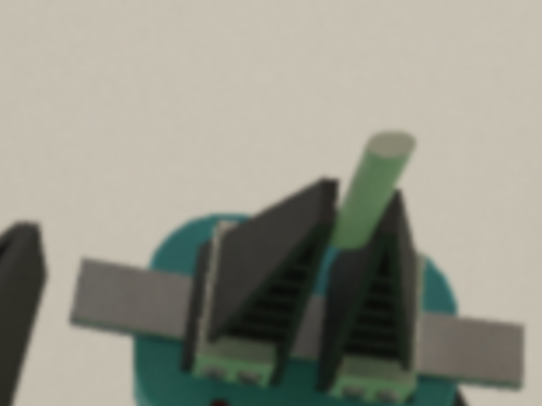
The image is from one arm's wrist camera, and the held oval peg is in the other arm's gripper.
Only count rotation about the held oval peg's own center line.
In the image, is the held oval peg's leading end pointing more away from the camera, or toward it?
toward

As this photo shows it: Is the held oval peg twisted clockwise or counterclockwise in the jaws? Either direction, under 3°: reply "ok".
counterclockwise

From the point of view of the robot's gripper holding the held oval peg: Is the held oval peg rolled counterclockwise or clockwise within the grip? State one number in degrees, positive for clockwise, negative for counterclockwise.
15.5

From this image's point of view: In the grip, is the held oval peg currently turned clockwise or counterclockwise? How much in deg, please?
15.5° counterclockwise
